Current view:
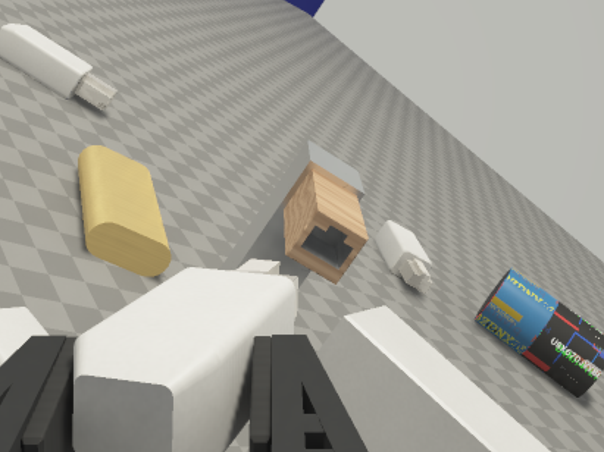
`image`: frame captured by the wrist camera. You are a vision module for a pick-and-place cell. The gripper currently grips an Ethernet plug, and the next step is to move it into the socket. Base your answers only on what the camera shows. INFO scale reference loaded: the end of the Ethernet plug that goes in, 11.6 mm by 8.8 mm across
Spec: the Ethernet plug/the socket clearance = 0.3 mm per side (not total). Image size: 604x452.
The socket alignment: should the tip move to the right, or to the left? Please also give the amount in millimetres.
right, 13.5 mm
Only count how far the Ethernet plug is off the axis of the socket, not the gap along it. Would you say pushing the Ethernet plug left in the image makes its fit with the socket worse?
Yes
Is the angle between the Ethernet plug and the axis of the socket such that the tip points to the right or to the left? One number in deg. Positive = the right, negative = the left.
15
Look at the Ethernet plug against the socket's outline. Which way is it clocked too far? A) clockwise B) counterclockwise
B
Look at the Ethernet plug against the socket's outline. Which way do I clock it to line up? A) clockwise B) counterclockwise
A
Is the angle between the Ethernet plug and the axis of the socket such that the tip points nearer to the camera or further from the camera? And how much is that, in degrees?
further, 11°
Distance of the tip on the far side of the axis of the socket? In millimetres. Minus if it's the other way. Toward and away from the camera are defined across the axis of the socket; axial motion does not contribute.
-28.2
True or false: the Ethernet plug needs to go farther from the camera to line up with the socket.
True
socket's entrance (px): [327, 247]
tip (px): [264, 292]
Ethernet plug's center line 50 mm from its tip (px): [140, 405]
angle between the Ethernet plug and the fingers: 19°
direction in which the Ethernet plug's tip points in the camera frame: [0.23, -0.05, 0.97]
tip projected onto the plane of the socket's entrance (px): [266, 150]
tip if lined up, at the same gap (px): [355, 432]
